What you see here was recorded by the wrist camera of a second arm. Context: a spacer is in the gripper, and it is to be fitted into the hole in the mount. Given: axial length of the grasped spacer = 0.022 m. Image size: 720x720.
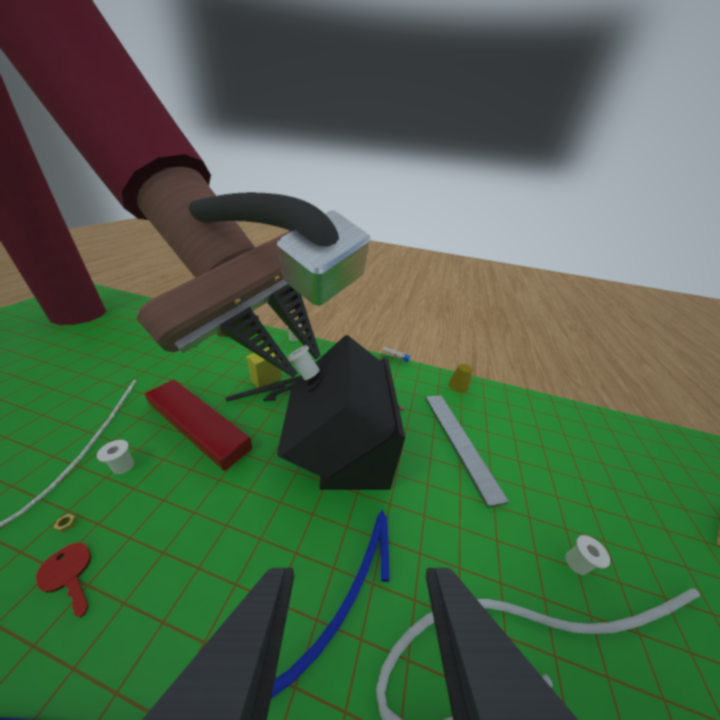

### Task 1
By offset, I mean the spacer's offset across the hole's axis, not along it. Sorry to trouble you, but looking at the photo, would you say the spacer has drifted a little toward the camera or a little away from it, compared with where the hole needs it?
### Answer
toward
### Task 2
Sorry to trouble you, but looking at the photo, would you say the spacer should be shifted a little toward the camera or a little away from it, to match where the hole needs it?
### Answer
away
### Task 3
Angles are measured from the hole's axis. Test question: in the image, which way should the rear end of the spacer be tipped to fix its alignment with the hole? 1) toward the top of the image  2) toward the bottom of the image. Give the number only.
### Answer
2
